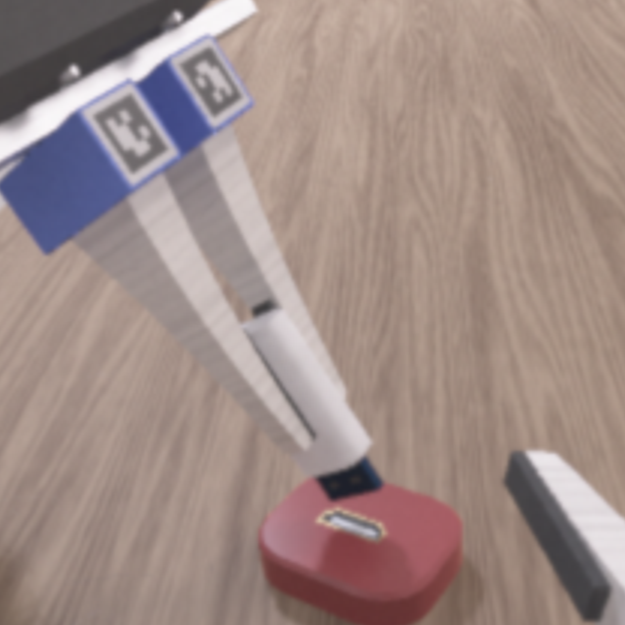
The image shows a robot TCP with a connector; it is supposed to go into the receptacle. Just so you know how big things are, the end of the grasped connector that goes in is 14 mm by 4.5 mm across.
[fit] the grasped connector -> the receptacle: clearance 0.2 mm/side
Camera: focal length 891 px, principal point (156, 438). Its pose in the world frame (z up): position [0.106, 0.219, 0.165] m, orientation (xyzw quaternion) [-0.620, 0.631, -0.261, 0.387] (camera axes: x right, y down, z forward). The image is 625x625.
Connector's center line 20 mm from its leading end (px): (311, 420)
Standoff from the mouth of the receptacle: 7.4 mm
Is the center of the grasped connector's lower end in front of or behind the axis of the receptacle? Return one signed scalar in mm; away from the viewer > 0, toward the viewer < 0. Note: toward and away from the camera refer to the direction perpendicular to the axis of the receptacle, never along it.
2.5
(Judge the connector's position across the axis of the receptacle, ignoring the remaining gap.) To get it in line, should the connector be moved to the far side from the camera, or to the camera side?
To the camera side, 2.5 mm.
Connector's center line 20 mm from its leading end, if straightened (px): (355, 417)
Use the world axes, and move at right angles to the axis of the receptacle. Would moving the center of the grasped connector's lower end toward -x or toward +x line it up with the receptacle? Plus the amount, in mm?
2.3 mm -x
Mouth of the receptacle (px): (353, 523)
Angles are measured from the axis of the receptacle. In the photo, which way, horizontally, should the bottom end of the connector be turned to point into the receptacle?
Left
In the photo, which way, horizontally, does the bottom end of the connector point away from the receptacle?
Right
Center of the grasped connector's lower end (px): (359, 491)
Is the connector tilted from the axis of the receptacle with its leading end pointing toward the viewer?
Yes
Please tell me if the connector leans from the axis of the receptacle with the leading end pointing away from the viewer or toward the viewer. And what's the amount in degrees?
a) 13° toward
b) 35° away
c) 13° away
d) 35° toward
a
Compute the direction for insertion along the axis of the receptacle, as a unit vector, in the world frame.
[0.00, 0.00, -1.00]
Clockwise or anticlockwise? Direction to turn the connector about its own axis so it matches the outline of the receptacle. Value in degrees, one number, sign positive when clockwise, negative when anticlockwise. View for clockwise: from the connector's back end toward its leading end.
6
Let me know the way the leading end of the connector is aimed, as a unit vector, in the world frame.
[-0.24, -0.46, -0.86]
